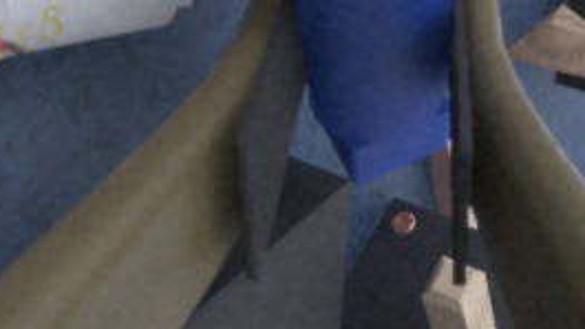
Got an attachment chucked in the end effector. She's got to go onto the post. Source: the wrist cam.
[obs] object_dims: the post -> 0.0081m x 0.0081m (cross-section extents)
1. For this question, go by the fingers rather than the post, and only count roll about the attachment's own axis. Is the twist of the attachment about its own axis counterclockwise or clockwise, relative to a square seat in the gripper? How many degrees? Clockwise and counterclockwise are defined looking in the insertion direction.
28° counterclockwise
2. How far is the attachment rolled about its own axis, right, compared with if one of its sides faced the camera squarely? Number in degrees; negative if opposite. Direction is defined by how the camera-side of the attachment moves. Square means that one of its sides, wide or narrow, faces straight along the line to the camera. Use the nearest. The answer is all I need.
24
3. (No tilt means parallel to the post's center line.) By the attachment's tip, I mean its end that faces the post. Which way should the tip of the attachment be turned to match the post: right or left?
Right
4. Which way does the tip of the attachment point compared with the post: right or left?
Left
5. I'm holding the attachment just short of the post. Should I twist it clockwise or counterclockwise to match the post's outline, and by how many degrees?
Counterclockwise, 36 degrees.
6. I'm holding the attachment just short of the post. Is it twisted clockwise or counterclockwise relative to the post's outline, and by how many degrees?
Clockwise, 36 degrees.
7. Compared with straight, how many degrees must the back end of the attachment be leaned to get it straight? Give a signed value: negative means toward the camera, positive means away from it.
+4°
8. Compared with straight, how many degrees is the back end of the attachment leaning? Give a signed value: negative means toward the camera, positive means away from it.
-4°
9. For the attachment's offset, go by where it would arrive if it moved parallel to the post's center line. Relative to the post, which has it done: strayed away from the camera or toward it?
away
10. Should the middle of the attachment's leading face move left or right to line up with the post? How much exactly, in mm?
4.3 mm right
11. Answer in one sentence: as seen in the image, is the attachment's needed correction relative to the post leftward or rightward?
Its needed correction is rightward.
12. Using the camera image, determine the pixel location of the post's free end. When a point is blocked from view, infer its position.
(452, 281)
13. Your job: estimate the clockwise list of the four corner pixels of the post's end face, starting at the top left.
(445, 261), (472, 273), (459, 300), (431, 288)
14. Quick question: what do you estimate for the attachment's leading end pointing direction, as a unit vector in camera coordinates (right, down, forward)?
[-0.02, 0.67, 0.75]
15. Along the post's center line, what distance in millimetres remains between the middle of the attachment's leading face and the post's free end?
33.7 mm
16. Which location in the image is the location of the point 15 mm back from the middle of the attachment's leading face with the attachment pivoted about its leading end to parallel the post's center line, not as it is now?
(361, 63)
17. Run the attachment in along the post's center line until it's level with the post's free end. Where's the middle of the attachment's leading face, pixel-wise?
(413, 236)
